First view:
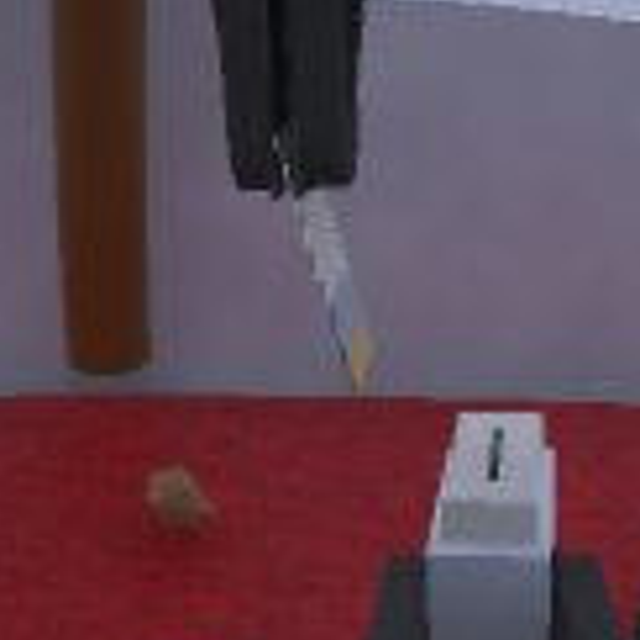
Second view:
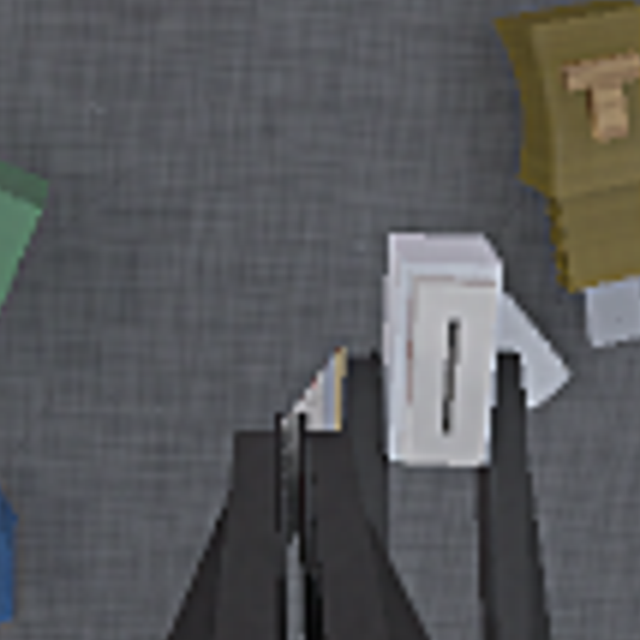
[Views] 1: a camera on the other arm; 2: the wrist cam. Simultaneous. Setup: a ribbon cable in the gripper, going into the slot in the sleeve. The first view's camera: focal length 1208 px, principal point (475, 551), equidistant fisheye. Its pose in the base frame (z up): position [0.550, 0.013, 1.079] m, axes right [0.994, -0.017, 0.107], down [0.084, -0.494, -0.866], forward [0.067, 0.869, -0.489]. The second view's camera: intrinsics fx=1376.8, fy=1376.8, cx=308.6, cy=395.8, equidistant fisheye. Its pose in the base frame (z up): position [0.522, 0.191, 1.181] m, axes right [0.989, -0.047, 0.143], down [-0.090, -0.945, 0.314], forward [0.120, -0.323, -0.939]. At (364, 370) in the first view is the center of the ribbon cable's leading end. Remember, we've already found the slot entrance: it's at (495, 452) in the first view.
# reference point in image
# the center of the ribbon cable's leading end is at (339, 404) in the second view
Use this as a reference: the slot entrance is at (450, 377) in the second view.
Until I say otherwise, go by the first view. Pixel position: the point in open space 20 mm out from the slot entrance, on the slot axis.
(494, 280)

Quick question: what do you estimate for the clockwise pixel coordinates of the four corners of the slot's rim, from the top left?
(494, 426), (504, 426), (496, 481), (486, 481)

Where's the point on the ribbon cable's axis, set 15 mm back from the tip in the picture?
(324, 241)

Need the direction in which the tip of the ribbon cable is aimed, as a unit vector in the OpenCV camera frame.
[0.26, 0.85, 0.46]

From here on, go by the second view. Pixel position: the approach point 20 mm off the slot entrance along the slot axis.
(472, 432)

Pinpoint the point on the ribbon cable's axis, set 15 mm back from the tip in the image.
(312, 447)

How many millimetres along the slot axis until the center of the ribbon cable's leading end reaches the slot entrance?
9.9 mm

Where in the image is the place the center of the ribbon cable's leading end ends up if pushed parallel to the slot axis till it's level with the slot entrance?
(336, 378)

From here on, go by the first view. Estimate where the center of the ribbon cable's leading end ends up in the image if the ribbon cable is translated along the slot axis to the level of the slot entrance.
(369, 452)

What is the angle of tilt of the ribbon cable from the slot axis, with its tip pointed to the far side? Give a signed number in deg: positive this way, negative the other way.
-2

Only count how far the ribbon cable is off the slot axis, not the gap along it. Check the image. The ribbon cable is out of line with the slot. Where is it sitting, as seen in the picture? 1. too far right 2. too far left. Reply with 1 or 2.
2

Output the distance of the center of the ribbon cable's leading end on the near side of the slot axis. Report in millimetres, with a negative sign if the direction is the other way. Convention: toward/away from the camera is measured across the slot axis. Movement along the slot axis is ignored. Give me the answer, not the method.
-1.1

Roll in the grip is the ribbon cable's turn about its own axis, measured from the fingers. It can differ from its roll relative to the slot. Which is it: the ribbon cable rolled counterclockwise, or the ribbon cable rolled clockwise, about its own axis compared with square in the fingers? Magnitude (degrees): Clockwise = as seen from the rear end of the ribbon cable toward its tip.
0 deg

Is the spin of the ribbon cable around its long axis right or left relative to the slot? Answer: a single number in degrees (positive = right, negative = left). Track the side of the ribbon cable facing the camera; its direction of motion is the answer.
2

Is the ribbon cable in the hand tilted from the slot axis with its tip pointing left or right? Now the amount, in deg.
14 deg right

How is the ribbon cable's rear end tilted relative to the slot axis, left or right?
left
